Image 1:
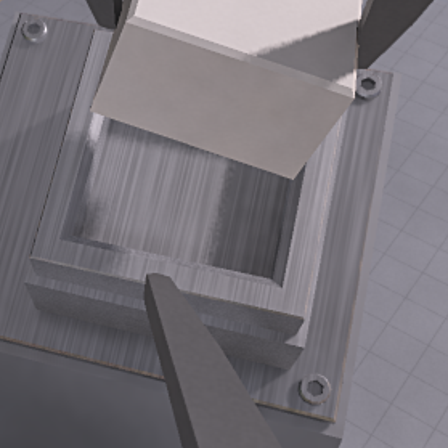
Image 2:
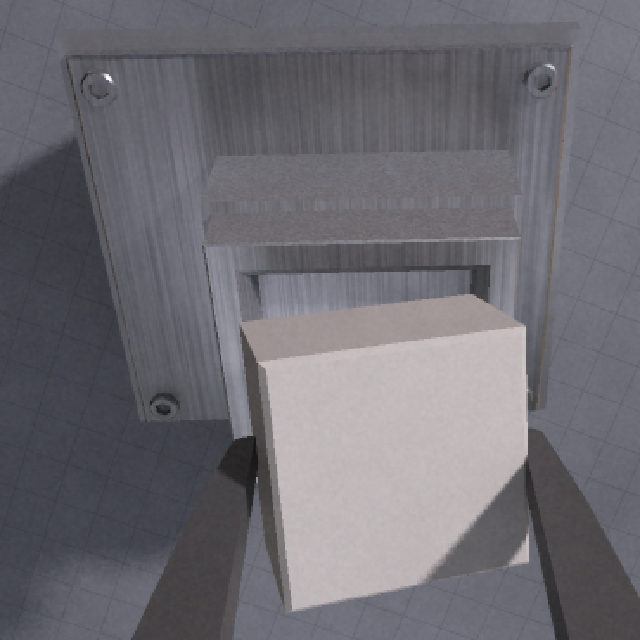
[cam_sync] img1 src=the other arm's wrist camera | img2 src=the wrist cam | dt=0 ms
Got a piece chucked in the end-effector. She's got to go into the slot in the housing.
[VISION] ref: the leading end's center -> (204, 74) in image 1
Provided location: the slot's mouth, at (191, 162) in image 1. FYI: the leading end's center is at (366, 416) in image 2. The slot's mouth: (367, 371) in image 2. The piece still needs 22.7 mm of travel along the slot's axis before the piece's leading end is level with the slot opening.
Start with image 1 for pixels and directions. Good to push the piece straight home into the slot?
No. Tilt the piece's rear end 16° left and 16° toward the camera, pivoting on its leading end. Move the piece 7.2 mm toward the camera. Then slide it straight in.
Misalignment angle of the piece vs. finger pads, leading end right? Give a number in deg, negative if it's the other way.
-14
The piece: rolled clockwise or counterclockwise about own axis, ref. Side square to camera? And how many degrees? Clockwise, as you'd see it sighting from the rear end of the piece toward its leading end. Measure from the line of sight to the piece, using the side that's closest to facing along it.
Counterclockwise, 11°
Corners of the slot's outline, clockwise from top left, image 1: (117, 61), (309, 93), (273, 276), (71, 232)
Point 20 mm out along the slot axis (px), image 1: (195, 117)
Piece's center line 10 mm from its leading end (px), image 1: (225, 35)
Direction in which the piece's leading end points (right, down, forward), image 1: [-0.17, 0.55, 0.82]
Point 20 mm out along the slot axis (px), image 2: (367, 441)
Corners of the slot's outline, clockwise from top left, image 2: (248, 280), (478, 274), (471, 451), (270, 457)
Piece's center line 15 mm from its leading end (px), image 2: (391, 451)
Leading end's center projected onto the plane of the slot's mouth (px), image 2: (366, 338)
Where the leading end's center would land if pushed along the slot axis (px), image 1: (199, 130)
